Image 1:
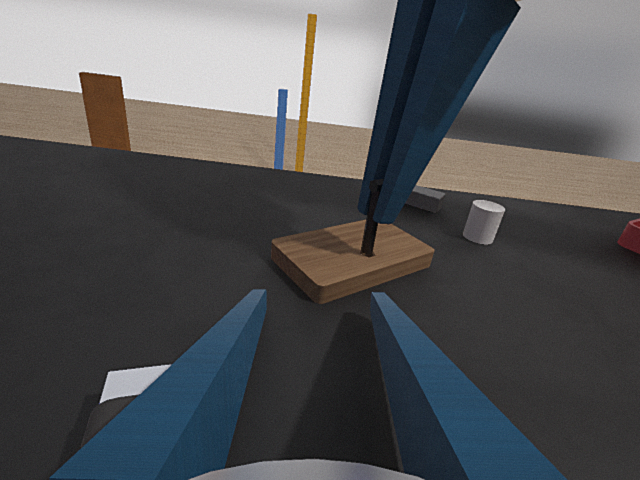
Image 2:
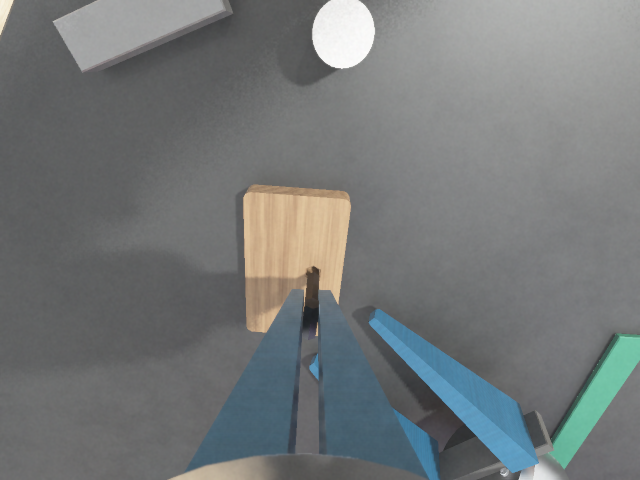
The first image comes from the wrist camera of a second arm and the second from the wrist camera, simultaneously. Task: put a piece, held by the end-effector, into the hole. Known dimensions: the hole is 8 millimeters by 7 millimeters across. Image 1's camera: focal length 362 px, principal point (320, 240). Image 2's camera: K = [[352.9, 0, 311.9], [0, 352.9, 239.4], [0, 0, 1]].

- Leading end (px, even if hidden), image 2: (313, 277)
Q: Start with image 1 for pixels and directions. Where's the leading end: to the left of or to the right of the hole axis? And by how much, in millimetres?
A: Left, 0.7 mm
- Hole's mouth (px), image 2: (312, 273)
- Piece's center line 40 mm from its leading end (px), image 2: (309, 329)
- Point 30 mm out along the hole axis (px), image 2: (311, 309)
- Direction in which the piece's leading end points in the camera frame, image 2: [0.05, -0.47, 0.88]
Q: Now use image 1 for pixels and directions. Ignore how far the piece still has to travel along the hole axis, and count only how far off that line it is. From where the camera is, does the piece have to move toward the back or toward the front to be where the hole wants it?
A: back
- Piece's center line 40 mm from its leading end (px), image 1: (378, 184)
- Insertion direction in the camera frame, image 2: [0.03, -0.47, 0.88]
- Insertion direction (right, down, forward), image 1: [-0.11, 0.88, 0.47]
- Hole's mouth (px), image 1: (367, 253)
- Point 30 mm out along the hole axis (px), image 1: (377, 205)
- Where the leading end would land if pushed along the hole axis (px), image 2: (313, 275)
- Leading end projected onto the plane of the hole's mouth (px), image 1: (366, 254)
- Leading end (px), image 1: (366, 251)
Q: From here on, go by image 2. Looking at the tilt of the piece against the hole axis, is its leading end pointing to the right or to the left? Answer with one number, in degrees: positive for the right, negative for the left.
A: +1
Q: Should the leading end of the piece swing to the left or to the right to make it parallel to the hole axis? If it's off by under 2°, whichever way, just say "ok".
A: ok
